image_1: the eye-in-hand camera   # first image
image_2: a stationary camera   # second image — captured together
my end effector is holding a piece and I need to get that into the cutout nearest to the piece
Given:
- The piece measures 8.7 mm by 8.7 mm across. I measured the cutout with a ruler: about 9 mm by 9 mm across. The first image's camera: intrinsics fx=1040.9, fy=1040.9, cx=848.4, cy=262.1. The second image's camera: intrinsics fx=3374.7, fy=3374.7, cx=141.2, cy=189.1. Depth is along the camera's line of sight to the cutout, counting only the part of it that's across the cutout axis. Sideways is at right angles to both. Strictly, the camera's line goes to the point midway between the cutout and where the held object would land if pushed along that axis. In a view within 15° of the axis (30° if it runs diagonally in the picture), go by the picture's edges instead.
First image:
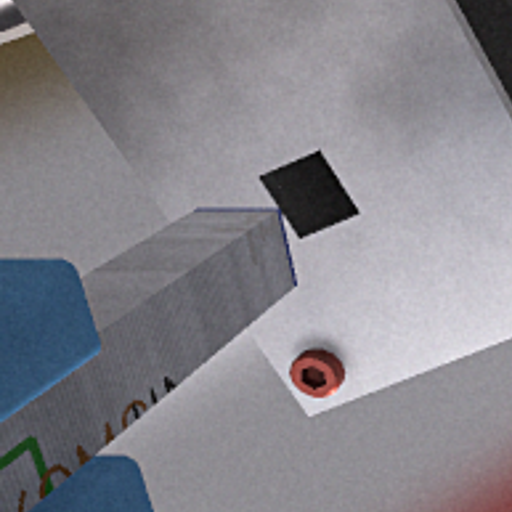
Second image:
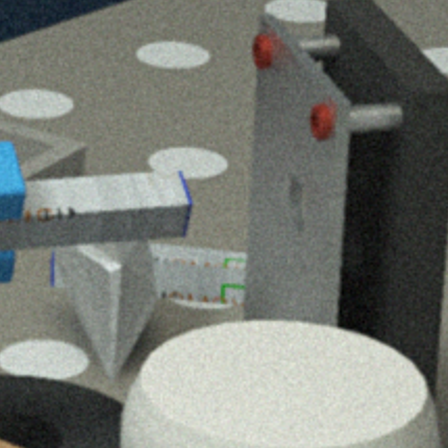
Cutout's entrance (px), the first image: (309, 195)
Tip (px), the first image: (248, 247)
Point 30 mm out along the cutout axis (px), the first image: (163, 296)
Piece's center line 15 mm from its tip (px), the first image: (161, 308)
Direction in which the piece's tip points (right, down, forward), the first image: [0.00, -0.39, 0.92]
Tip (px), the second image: (183, 203)
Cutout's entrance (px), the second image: (297, 204)
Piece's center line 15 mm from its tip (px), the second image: (104, 209)
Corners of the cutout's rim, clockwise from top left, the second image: (291, 172), (305, 191), (303, 236), (288, 216)
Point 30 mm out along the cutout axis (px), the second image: (139, 216)
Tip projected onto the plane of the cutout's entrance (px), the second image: (290, 195)
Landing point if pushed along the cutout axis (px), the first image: (336, 184)

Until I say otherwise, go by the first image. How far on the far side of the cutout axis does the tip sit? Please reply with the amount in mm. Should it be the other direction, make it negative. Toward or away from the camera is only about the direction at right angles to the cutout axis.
-3.8

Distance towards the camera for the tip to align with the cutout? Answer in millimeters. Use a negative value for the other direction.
-3.8

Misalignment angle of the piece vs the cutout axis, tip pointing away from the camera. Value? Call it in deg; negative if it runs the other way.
0

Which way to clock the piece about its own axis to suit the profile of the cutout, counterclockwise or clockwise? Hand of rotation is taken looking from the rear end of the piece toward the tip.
Counterclockwise

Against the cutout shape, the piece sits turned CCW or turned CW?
CW
